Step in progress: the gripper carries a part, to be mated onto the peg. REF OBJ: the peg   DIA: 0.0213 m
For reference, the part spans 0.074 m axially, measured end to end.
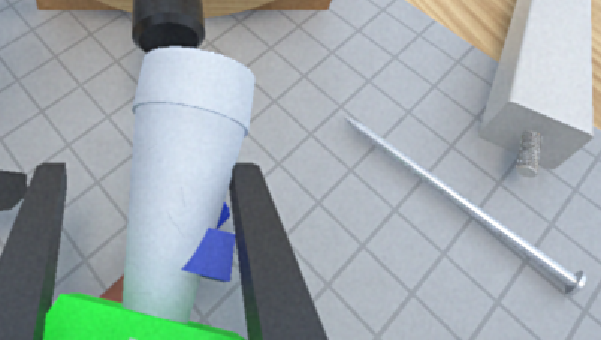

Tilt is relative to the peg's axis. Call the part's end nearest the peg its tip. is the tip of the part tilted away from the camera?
no
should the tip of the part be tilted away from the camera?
yes
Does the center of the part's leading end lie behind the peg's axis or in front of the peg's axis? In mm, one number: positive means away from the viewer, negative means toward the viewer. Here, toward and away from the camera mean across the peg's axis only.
3.9
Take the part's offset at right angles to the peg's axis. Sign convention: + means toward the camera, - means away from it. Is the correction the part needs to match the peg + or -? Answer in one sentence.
The correction is +.
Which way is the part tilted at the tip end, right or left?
Right
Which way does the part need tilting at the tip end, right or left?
Left
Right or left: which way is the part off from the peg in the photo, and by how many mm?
Right, 7.9 mm
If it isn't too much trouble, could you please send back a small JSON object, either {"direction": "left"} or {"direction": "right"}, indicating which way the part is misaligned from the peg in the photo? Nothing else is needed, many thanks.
{"direction": "right"}
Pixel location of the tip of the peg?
[168, 41]
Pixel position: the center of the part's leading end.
[198, 70]
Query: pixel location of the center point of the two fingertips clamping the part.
[148, 171]
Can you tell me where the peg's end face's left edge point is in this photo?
[138, 43]
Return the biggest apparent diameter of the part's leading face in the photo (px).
113
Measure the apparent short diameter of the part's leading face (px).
39
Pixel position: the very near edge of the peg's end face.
[167, 22]
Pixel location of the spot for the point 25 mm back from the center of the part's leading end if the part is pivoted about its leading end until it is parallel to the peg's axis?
[204, 155]
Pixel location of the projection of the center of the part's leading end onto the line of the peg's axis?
[169, 63]
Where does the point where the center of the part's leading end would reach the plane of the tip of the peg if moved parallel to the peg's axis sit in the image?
[196, 48]
